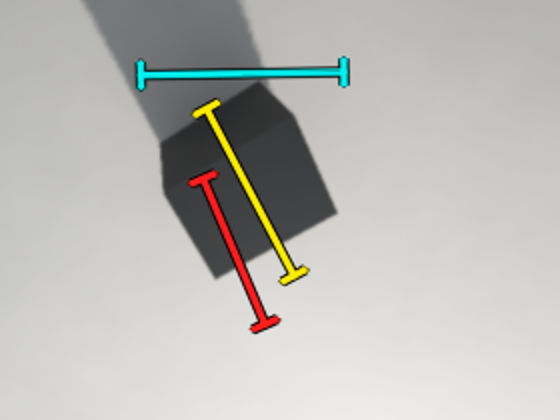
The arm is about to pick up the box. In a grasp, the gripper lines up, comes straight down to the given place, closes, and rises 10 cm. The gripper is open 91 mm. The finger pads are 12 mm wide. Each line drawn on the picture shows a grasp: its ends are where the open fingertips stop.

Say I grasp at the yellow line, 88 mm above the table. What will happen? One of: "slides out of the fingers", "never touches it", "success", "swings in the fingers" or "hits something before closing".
success
